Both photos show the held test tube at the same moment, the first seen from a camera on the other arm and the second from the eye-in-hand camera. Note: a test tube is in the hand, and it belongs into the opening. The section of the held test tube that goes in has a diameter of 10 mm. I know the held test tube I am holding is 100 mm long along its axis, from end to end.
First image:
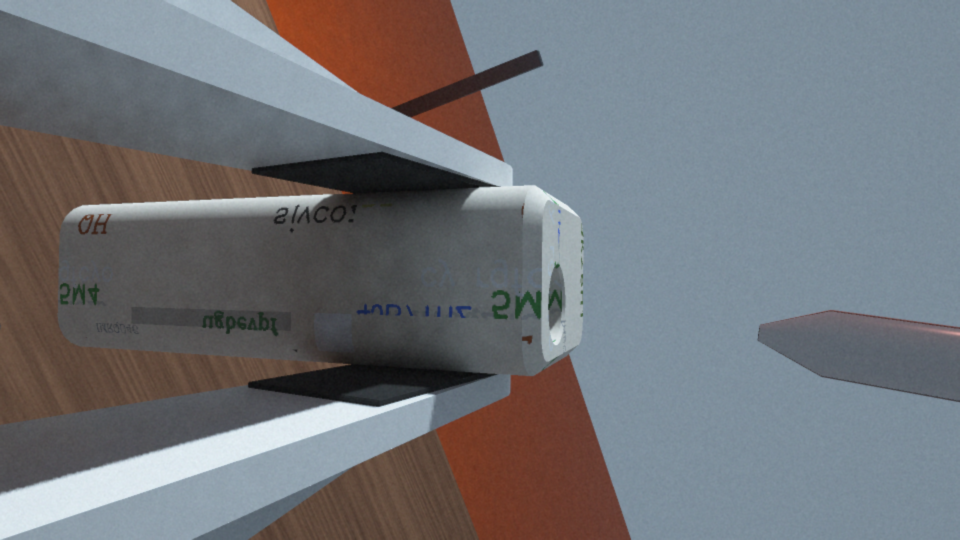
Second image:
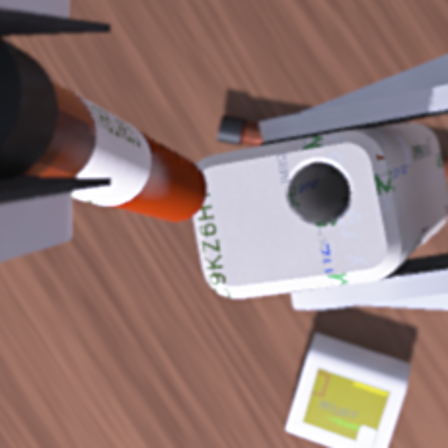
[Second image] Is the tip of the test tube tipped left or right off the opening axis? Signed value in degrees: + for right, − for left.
-7
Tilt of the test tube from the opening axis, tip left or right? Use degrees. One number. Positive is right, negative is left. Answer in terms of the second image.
-7
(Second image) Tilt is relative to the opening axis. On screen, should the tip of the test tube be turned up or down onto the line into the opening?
up
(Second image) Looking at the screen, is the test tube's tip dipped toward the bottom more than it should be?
Yes
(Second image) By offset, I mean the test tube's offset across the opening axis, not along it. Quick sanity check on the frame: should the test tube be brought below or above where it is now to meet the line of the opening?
Below
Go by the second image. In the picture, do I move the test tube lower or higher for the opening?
Move it lower in the picture.
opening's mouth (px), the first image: (557, 304)
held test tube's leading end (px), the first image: (758, 332)
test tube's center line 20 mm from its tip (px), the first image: (917, 357)
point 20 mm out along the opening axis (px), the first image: (703, 307)
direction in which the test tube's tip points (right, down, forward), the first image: [-0.87, -0.12, 0.47]
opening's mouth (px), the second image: (318, 192)
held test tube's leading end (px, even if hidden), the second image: (185, 193)
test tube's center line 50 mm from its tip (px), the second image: (108, 161)
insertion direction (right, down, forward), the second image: [0.42, -0.01, 0.91]
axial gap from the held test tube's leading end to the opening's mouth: 28.3 mm
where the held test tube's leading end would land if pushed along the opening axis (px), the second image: (233, 182)
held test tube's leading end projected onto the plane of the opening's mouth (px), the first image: (575, 326)
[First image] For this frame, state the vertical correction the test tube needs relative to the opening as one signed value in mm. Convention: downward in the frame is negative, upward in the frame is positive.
+3.3 mm
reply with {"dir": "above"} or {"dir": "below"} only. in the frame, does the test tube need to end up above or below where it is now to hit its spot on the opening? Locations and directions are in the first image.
{"dir": "above"}
